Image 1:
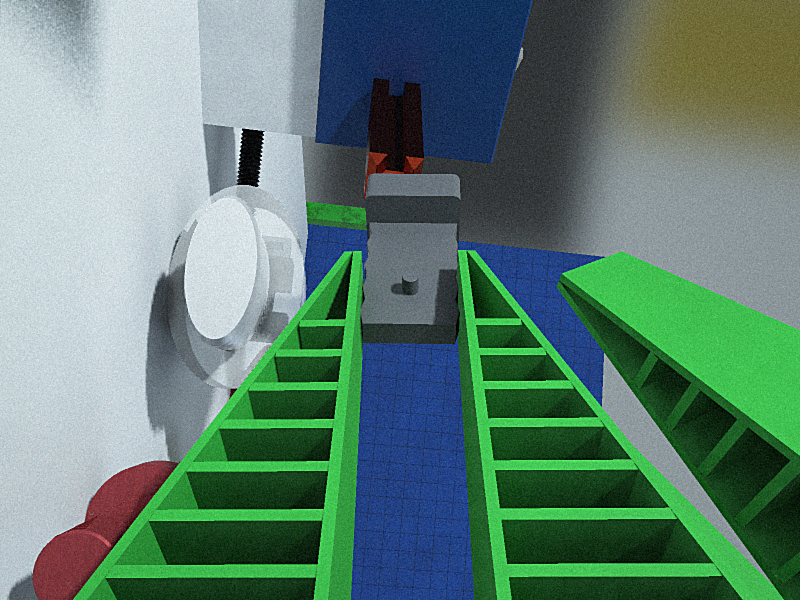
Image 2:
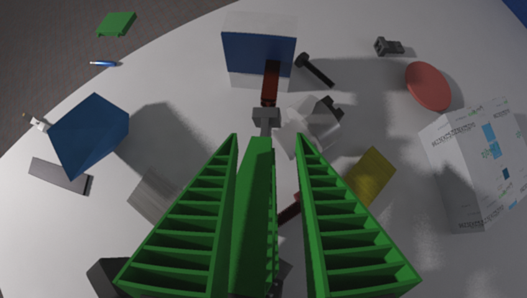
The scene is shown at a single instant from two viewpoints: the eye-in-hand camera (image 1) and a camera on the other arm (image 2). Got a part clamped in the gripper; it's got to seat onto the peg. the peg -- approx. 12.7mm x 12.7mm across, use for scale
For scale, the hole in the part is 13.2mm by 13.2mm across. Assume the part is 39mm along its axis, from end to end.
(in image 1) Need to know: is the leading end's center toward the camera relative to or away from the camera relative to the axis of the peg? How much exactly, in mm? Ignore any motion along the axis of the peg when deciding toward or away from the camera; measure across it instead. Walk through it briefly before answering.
Image 1: leading end at [413, 210], peg at [393, 183]
Image 2: leading end at [267, 112], peg at [268, 105]
Let g be the gap along the axis, d the offset away from image 1's camera, and s the offset to the right in image 1
s ≈ 4.7 mm
In image 1 it looks 6.0 mm out along the axis: 0.54 g + 0.84 d - 0.02 s = 6.0
In image 2 it looks 5.9 mm out along the axis: 0.88 g - 0.08 d - 0.47 s = 5.9
Solving: g = 9.3 mm, d = 1.3 mm
Answer: 1.3 mm away

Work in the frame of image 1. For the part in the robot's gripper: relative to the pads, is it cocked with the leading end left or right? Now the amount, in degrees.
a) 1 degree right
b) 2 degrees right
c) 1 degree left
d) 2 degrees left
b

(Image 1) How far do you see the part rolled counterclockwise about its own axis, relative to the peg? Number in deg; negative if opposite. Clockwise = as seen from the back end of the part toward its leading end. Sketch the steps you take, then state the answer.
Across its leading end, its midline runs from [369, 210] to [458, 210]
Matched to the peg, that would run from [369, 204] to [457, 216]
So it's rolled about 9° counterclockwise
Answer: 9

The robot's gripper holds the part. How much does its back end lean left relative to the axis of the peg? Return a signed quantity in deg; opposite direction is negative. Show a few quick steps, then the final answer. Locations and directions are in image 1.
Leading end at [413, 210]
30 mm back along its center line: [410, 302]
If it were straight, that would be at [416, 298]
The difference has a component of 5.7 px left
At about 5.13 px/mm, that's 5.7 / 5.13 = 1.1 mm
Its back end leans asin(1.1 / 30) = 2° that way, so its leading end points right
Answer: 2

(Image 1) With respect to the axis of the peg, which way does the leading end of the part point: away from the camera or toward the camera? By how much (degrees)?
2 degrees toward
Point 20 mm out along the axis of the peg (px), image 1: [392, 234]
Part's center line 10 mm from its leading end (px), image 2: [266, 124]
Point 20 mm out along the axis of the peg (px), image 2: [265, 127]
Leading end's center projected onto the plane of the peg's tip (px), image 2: [268, 102]
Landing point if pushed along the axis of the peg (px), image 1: [413, 187]

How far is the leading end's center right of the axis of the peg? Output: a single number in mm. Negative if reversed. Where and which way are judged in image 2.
0.4

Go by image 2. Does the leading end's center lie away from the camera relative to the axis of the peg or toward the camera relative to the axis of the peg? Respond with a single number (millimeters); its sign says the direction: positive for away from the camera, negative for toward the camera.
-4.8
